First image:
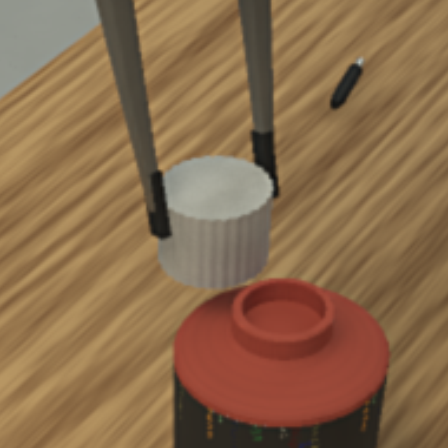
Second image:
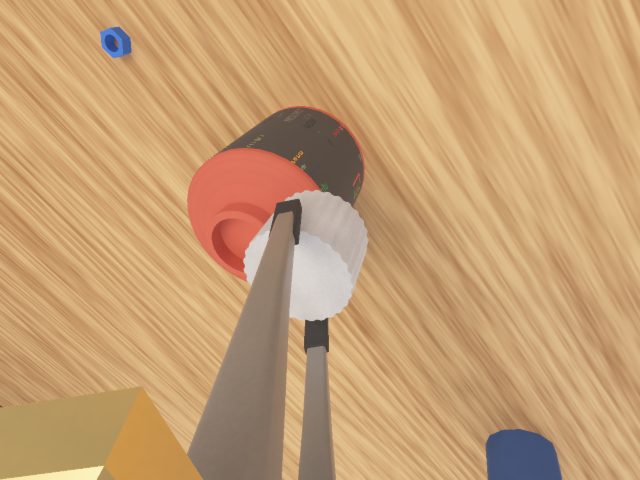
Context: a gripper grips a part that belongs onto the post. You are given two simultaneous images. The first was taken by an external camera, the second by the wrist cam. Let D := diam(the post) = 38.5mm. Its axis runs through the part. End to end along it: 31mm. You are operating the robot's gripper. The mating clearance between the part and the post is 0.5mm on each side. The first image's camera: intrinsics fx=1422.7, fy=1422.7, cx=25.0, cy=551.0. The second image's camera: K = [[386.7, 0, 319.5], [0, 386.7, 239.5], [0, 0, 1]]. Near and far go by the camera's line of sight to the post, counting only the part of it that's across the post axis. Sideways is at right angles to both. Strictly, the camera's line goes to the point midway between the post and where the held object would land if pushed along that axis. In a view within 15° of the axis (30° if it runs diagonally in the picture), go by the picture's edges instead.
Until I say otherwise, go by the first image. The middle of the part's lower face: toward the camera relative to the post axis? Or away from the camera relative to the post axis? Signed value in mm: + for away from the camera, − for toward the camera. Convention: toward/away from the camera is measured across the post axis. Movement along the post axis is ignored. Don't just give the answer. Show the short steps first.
The first image: leading end at (213,255), post at (283,307)
The second image: leading end at (319,234), post at (241,246)
Let g be the gap along the axis, d the offset away from the first image's camera, and s the offset to the right in the first image
s ≈ -27.8 mm
In the first image it looks 19.0 mm out along the axis: 0.79 g + 0.62 d + 0.02 s = 19.0
In the second image it looks 23.2 mm across the axis (right is positive): 0.97 d + 0.26 s = 23.2
Solving: g = 0.1 mm, d = 31.4 mm
=> 31.4

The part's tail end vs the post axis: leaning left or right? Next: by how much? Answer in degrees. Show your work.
Leading end at (213,255)
30 mm back along its center line: (215,190)
If it were straight, that would be at (215,190)
The difference has a component of 0.0 px right
At about 2.66 px/mm, that's 0.0 / 2.66 = 0.0 mm
Its tail end leans asin(0.0 / 30) = 0° that way
=> 0°

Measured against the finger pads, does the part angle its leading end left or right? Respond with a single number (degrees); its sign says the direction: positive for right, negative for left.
0
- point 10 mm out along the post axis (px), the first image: (285,286)
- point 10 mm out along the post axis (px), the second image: (231,258)
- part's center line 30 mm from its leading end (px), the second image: (297,275)
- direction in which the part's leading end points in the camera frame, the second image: [0.28, -0.53, 0.80]
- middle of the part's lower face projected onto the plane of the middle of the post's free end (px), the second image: (319,234)
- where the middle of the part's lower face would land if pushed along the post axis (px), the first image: (213,255)
